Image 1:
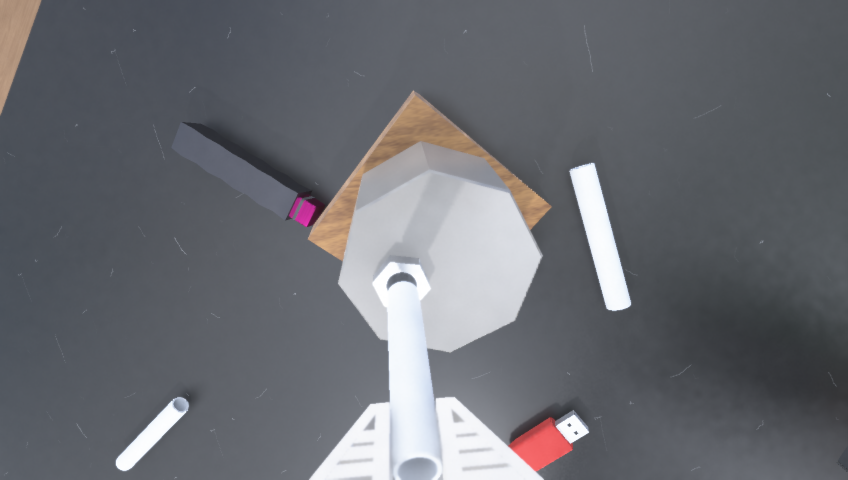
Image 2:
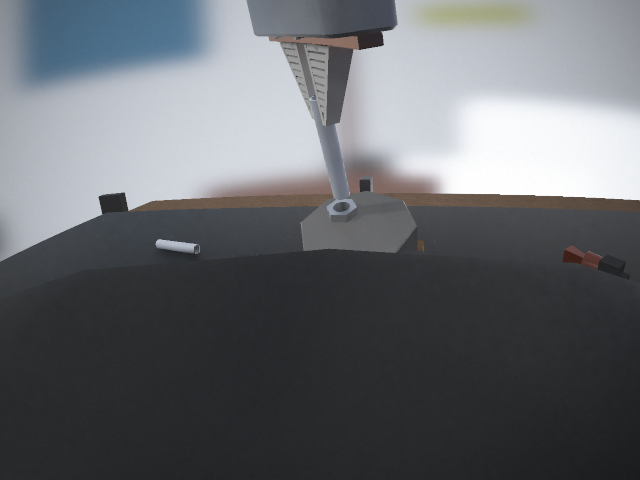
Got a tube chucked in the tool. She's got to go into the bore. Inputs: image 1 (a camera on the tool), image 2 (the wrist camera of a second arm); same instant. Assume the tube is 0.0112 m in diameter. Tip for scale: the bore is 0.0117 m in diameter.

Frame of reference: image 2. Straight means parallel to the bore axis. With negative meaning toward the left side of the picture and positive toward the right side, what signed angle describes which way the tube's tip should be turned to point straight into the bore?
-2°

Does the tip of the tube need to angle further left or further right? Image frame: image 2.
Further left

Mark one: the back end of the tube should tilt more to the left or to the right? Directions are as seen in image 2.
right

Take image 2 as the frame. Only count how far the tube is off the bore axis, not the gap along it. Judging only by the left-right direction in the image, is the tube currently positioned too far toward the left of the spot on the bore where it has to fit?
No

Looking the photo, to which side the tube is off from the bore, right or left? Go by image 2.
Right

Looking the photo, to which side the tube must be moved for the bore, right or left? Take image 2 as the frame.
Left

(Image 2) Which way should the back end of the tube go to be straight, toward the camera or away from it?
Away from the camera, by 2°.

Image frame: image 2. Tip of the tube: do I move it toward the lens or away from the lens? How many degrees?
Toward the lens, 2°

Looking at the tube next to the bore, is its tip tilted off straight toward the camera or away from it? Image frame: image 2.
Its tip is tilted off away from the camera.
